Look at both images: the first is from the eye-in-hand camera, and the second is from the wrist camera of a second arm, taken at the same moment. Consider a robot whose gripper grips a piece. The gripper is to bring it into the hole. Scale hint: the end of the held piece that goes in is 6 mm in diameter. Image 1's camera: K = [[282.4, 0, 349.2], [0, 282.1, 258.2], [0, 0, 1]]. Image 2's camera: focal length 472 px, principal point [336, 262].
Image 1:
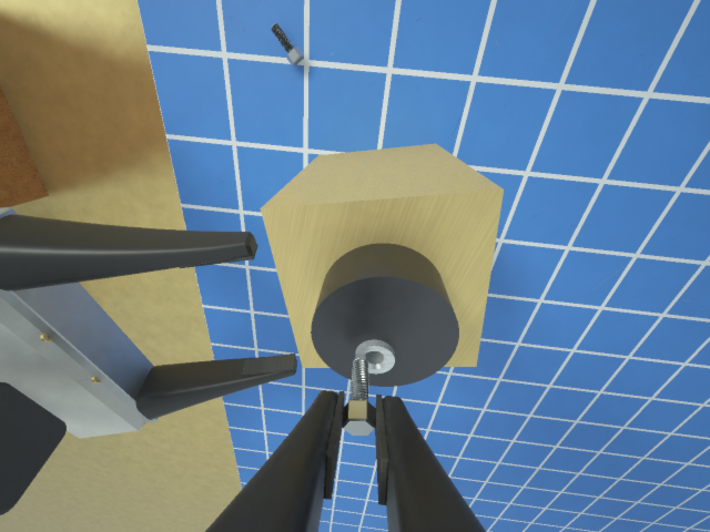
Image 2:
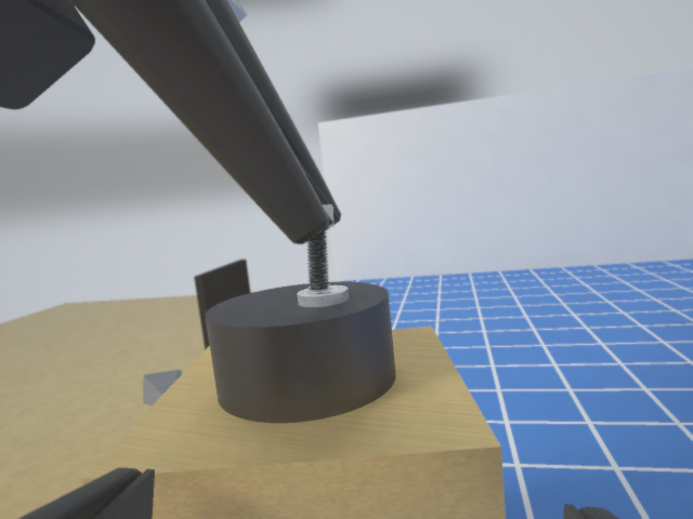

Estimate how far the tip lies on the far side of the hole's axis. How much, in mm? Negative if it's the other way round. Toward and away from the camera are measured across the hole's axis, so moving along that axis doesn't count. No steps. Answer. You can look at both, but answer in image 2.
-5.1
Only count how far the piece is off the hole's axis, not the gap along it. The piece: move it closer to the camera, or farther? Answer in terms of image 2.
Farther
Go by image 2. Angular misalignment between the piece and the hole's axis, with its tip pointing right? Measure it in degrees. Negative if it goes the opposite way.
-4.1
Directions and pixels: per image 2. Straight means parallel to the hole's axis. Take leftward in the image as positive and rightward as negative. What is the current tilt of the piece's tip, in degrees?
4.1°
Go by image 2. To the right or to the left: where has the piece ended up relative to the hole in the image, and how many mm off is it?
To the left, 1.0 mm
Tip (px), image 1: [360, 362]
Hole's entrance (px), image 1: [374, 360]
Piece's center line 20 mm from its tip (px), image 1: [359, 417]
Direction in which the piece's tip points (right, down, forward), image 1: [0.06, -0.54, 0.84]
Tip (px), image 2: [318, 289]
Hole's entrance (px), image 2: [322, 290]
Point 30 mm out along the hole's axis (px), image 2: [310, 185]
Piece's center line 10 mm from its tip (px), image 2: [317, 253]
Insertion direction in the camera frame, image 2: [0.11, 0.98, 0.14]
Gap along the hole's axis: 1.4 mm
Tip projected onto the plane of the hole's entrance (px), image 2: [319, 294]
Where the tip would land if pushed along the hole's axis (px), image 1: [360, 359]
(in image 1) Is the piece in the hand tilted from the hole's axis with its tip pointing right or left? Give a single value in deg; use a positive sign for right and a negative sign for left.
-1.3
